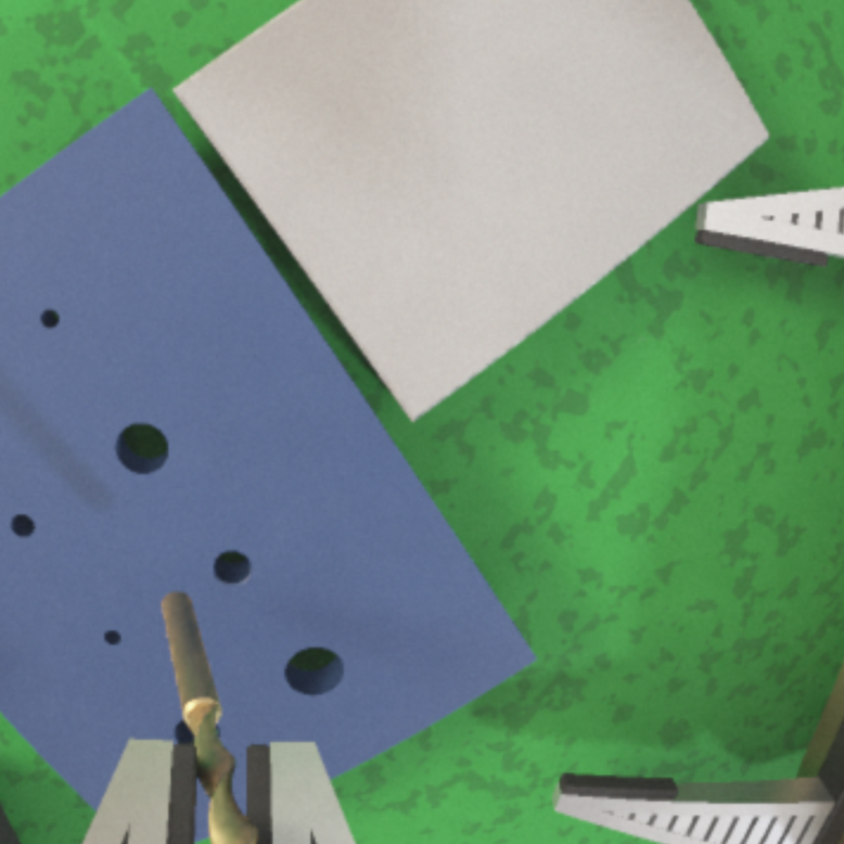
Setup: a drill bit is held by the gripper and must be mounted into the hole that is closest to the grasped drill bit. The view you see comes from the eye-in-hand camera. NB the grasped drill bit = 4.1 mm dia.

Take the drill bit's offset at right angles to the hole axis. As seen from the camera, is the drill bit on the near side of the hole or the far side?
far

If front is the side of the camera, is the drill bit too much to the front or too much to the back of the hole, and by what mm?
Too much to the back, 1.5 mm.

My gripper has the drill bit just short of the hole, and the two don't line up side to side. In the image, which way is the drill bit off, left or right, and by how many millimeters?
Left, 7.0 mm

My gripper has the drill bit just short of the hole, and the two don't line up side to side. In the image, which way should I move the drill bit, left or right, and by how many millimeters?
Right, 7.0 mm

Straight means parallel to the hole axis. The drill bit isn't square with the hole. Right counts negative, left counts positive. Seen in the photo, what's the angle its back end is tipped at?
-11°

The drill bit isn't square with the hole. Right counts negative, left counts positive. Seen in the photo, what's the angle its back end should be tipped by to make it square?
11°
